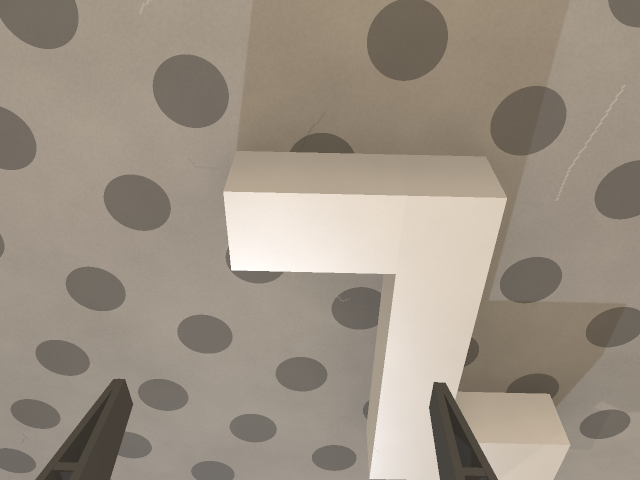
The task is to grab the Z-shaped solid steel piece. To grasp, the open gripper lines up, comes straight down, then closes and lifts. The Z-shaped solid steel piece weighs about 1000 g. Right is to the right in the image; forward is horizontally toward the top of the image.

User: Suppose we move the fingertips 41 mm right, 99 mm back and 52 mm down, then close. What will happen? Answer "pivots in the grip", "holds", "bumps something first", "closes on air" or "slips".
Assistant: bumps something first

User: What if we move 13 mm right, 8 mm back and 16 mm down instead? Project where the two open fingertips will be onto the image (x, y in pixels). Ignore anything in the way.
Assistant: (206, 359) and (468, 362)

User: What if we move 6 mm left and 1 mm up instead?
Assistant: (100, 393) and (403, 397)

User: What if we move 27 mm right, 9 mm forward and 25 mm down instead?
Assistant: (264, 285) and (534, 288)

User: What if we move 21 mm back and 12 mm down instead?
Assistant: (160, 407) and (413, 410)
